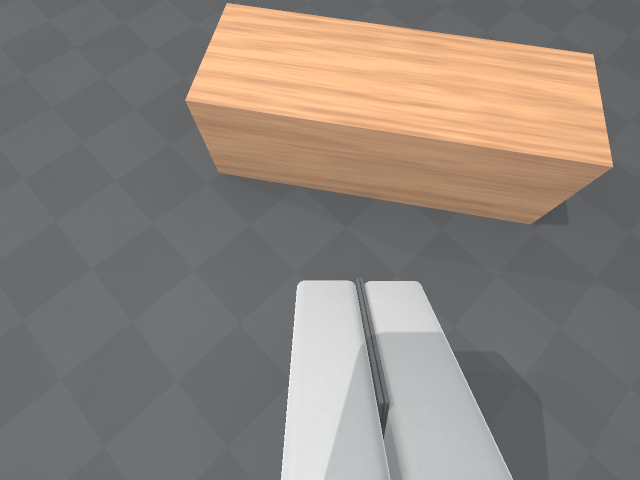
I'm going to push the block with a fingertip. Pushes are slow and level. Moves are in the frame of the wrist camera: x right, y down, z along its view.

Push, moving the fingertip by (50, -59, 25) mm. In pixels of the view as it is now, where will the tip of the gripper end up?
(513, 95)

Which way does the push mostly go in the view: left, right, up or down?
up

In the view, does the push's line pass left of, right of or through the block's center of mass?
Right of it

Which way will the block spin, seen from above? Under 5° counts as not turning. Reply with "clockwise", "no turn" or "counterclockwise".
counterclockwise

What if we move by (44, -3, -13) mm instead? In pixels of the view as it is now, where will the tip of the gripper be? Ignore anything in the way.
(590, 304)

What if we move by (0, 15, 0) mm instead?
(357, 370)

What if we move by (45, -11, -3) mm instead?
(560, 258)
